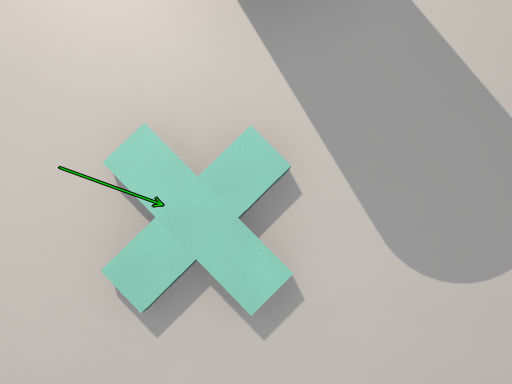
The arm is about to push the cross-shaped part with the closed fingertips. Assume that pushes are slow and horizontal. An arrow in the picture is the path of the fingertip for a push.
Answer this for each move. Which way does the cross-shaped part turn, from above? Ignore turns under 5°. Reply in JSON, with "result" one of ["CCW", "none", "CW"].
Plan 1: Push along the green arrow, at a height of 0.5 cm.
{"result": "CW"}
